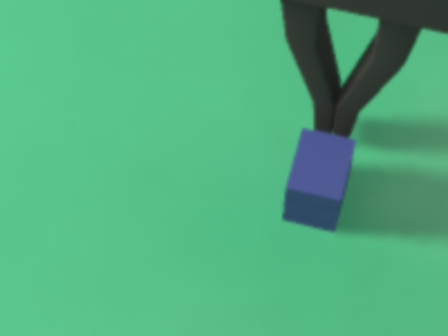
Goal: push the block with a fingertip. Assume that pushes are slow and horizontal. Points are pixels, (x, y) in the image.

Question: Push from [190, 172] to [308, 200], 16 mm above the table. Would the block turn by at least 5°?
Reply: Yes.
